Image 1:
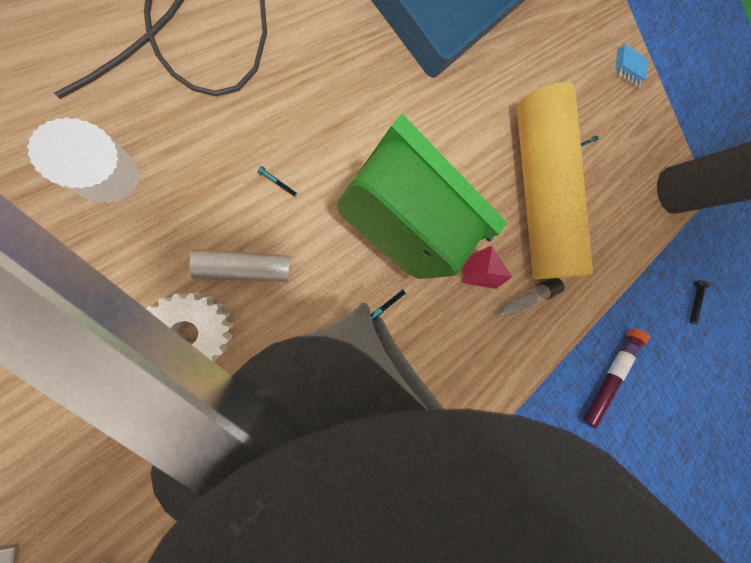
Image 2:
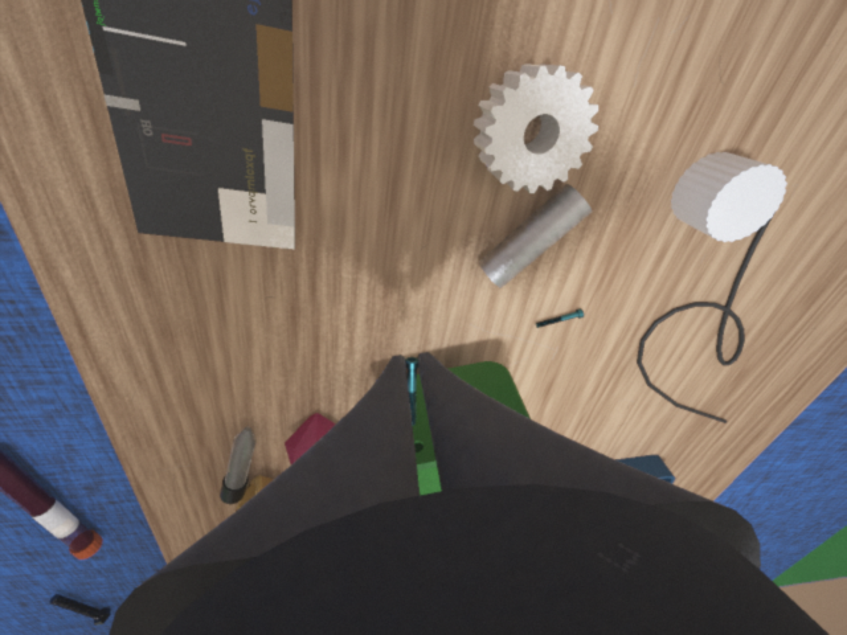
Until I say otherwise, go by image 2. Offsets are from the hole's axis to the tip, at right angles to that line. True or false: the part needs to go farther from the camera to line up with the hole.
True
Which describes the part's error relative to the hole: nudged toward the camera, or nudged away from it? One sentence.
It's nudged toward the camera.
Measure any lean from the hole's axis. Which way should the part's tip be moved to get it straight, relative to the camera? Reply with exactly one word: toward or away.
away
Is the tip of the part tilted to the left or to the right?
The tip is tilted to the left.
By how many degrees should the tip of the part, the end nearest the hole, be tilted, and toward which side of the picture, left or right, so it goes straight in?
13° to the right
